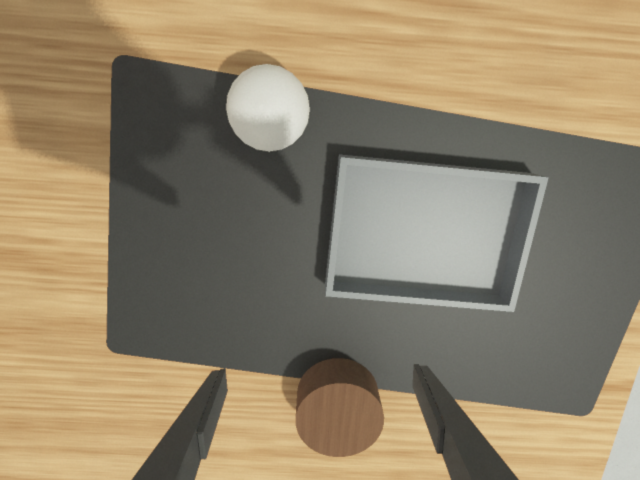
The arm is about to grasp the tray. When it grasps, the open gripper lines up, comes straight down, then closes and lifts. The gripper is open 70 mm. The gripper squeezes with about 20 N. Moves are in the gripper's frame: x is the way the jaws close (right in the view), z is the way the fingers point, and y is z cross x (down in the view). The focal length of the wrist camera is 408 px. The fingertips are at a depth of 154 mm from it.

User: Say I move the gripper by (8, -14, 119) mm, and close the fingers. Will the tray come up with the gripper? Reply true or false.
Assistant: true

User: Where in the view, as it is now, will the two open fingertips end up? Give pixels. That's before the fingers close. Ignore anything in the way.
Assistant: (275, 246) and (383, 244)

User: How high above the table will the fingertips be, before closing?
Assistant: 8 mm

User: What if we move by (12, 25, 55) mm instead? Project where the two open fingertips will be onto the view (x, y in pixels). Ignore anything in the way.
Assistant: (275, 354) and (409, 351)

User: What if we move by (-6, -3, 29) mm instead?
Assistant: (226, 332) and (384, 329)

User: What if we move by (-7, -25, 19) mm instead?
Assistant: (214, 297) and (387, 294)

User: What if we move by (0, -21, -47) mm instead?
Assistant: (181, 422) and (459, 415)

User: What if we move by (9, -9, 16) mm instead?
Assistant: (255, 336) and (426, 332)

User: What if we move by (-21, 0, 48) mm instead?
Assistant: (205, 319) and (347, 316)

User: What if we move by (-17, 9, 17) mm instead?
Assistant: (197, 374) and (362, 370)
